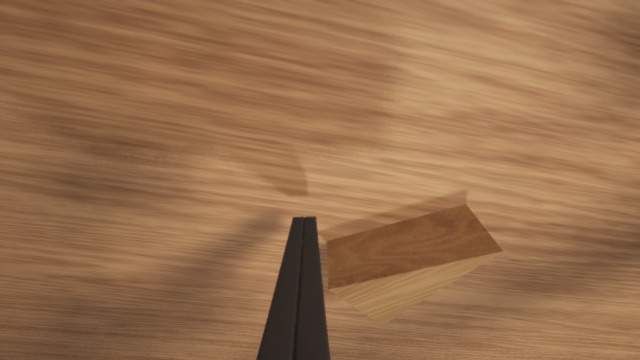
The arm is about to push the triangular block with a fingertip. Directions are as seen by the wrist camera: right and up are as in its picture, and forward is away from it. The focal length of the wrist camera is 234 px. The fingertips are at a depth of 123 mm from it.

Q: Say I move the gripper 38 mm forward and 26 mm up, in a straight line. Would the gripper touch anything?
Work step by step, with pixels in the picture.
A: Path of the gripper's tip: (305, 225) to (308, 176)
Height above the table: 24 mm to -22 mm
After 25 mm, a finger hits the table at (307, 188).
Answer: Yes

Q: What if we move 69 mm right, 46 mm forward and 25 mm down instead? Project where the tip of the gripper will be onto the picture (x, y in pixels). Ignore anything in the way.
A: (404, 247)

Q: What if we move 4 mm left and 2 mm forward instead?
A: (299, 224)

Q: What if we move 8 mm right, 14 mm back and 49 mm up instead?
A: (321, 127)

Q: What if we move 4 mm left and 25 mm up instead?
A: (297, 178)

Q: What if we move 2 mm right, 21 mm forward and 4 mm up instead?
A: (310, 211)

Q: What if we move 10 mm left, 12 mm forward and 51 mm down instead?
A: (289, 309)
